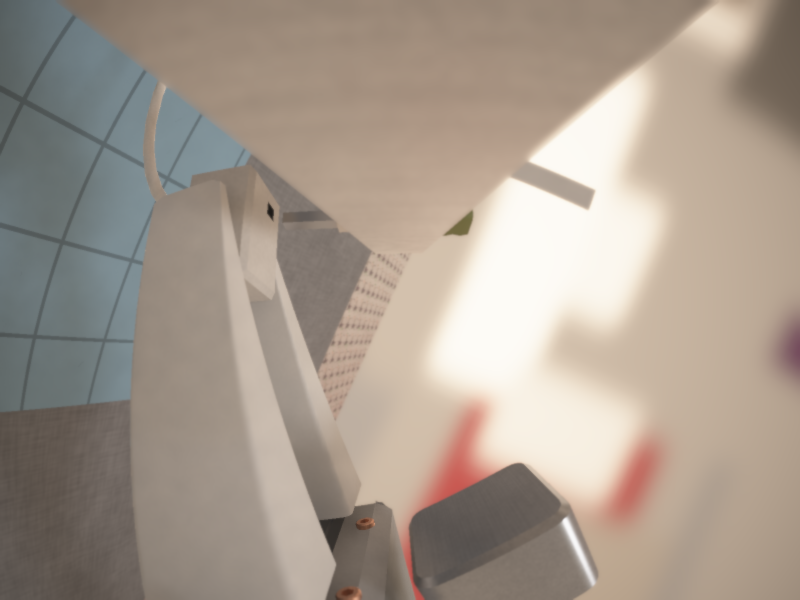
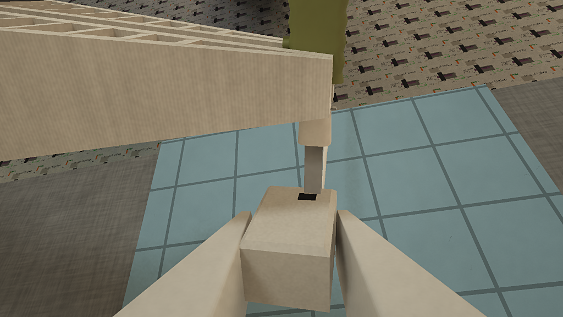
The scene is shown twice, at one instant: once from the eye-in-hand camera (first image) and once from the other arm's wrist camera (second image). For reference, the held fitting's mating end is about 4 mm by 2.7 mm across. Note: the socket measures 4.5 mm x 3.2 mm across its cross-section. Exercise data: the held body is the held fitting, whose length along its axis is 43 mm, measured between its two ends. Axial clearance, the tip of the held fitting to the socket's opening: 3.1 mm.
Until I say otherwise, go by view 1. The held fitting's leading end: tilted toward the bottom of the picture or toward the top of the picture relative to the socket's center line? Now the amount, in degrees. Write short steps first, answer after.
Leading end at (284, 221)
30 mm back along its center line: (413, 217)
If it were straight, that would be at (413, 209)
The difference has a component of 7.8 px toward the bottom of the picture
At about 4.39 px/mm, that's 7.8 / 4.39 = 1.8 mm
Its rear end leans asin(1.8 / 30) = 3° that way, so its leading end points toward the top of the picture
Answer: up, 3°

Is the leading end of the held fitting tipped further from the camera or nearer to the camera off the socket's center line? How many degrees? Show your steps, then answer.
If it were straight, the held fitting would be seen about 73° from end-on
It's seen about 74° from end-on
Its rear end leans 74 - 73 = 1° further from the camera, so its leading end points nearer to the camera
Answer: nearer, 1°

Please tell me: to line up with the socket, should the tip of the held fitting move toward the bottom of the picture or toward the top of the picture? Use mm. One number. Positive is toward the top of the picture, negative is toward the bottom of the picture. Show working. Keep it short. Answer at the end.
Leading end at (284, 221), socket at (270, 211)
Gap along the axis ≈ 3.1 mm
Pushed straight in, it lands at (272, 222)
Its miss has a component of 11.4 px toward the bottom of the picture
Scale that way ≈ 4.24 px/mm
Offset = 11.4 / 4.24 = 2.7 mm
Answer: 2.7

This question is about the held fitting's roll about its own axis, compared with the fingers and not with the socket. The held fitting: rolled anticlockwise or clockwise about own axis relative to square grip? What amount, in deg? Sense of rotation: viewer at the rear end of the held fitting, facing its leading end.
0°
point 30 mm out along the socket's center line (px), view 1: (398, 198)
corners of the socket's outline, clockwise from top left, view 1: (268, 201), (274, 210), (273, 221), (266, 213)
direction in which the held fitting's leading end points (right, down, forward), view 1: [-1.00, 0.02, 0.00]
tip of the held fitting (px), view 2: (312, 190)
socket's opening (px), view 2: (307, 196)
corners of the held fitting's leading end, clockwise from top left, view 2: (305, 186), (321, 188), (320, 194), (303, 192)
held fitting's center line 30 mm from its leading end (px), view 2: (316, 61)
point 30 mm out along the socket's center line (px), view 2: (303, 74)
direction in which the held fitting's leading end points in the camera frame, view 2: [0.02, 0.90, 0.44]
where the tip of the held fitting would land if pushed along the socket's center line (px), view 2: (313, 201)

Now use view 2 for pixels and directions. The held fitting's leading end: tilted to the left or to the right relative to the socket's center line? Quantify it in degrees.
left, 3°
